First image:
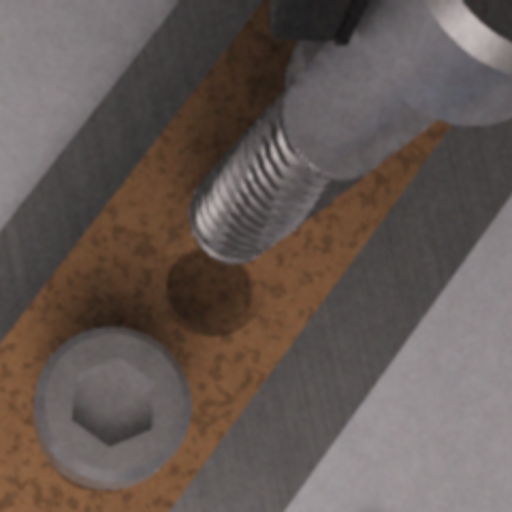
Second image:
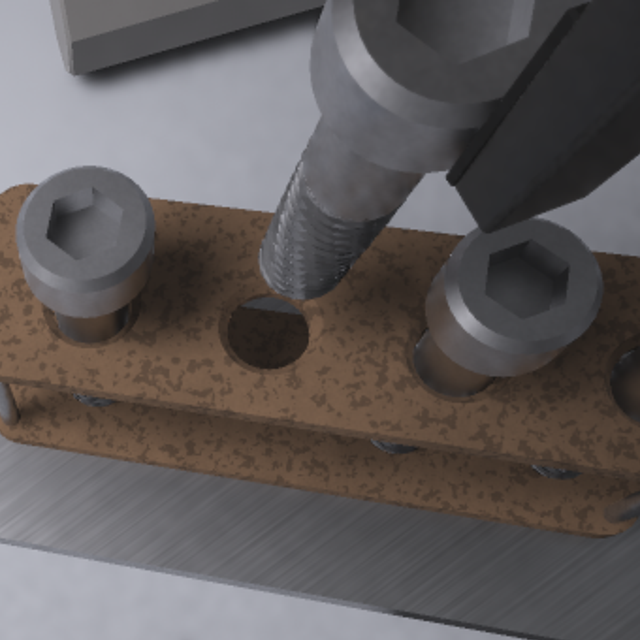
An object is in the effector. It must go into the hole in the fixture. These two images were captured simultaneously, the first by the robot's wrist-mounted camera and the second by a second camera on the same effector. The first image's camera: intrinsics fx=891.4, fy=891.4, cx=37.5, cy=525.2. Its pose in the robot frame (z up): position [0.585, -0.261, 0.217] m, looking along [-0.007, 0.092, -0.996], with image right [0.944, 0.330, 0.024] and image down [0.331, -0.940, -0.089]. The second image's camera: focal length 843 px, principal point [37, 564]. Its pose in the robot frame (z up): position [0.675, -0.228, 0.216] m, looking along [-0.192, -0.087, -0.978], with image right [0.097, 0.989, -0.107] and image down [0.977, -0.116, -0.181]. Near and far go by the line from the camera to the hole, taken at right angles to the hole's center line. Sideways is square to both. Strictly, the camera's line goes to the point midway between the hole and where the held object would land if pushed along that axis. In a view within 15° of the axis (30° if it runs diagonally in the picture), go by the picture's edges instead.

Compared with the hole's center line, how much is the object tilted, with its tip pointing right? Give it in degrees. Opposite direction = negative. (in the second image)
-5

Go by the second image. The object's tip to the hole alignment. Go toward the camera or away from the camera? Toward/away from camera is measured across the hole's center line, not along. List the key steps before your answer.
The second image: tip at [302, 258], hole at [270, 326]
The first image: tip at [231, 218], hole at [211, 283]
Let g be the gap along the axis, d the offset away from the second image's camera, and s the offset to the right in the second image
s ≈ 1.3 mm
In the second image it looks 12.6 mm out along the axis: 0.46 g + 0.89 d - 0.01 s = 12.6
In the first image it looks -2.8 mm across the axis (right is positive): -0.97 d + 0.26 s = -2.8
Solving: g = 21.2 mm, d = 3.2 mm
=> toward

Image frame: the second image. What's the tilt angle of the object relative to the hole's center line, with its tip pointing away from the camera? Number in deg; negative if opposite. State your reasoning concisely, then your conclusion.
Tip at [302, 258]
50 mm back along its center line: [399, 102]
If it were straight, that would be at [385, 34]
The difference has a component of 58.1 px toward the camera
At about 7.52 px/mm, that's 58.1 / 7.52 = 7.7 mm
Its tail end leans asin(7.7 / 50) = 9° that way, so its tip points away from the camera
=> 9
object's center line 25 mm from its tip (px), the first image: [303, 152]
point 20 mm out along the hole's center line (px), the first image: [237, 240]
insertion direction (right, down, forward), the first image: [-0.02, 0.09, 1.00]
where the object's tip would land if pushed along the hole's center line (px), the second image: [281, 314]
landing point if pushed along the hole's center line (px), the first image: [204, 266]
